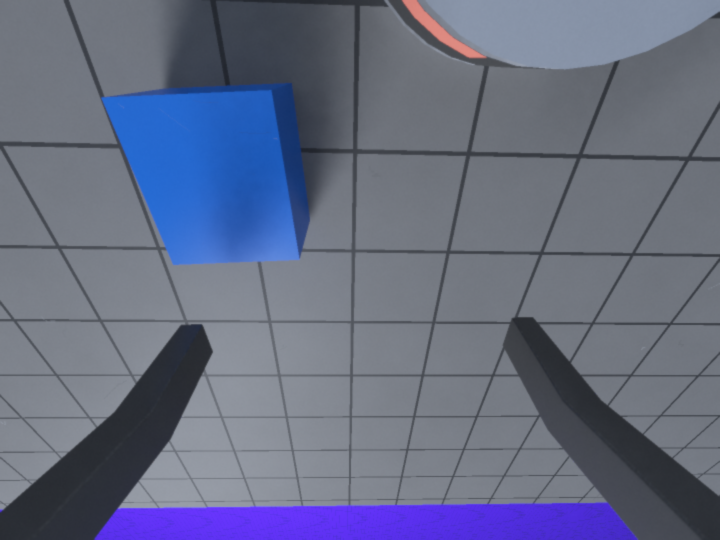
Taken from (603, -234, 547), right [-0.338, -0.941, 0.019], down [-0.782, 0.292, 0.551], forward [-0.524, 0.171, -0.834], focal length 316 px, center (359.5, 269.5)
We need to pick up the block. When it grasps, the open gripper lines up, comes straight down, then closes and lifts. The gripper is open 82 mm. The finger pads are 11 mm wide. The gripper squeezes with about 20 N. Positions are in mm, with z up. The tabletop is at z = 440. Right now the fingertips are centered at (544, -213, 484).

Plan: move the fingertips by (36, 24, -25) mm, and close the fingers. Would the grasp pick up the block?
Yes

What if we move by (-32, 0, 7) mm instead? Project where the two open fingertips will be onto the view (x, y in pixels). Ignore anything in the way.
(260, 425) and (525, 418)
